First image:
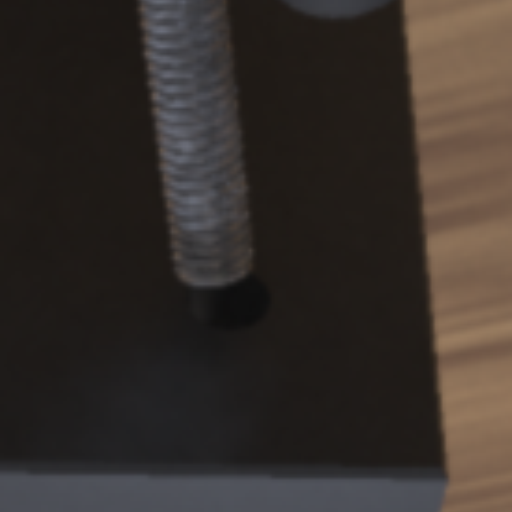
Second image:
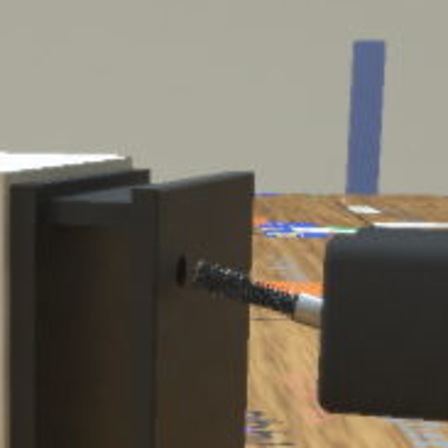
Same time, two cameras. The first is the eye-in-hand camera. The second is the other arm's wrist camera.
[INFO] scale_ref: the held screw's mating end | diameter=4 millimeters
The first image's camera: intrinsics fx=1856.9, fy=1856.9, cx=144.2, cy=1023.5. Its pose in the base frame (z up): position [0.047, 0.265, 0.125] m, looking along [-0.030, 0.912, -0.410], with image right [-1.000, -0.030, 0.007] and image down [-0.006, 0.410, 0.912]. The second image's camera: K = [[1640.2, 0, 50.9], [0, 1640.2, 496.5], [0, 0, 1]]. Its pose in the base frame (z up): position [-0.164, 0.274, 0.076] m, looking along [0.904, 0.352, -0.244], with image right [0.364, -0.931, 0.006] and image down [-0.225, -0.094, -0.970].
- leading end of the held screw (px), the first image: (214, 267)
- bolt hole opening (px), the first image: (228, 298)
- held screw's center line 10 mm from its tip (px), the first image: (189, 58)
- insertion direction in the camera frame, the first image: [-0.03, 0.41, 0.91]
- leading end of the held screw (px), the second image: (195, 273)
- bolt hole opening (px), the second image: (181, 271)
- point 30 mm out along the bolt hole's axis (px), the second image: (416, 282)
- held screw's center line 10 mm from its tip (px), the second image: (269, 298)
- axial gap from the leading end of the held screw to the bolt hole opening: 0.17 cm
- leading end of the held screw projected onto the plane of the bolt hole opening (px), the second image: (183, 273)
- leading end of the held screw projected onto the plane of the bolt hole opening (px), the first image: (212, 293)
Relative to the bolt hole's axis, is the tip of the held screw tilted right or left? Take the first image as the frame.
right
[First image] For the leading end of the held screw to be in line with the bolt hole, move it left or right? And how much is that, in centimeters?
0.08 cm right
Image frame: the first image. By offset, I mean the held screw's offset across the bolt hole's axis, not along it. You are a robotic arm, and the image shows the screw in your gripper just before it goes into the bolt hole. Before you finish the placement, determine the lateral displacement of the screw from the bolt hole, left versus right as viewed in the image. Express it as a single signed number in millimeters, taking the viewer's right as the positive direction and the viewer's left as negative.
-0.8 mm
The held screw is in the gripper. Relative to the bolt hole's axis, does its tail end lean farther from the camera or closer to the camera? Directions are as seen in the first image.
farther
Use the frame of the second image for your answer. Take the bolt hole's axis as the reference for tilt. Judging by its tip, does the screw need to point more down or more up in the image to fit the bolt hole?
down
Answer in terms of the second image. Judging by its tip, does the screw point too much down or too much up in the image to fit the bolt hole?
up
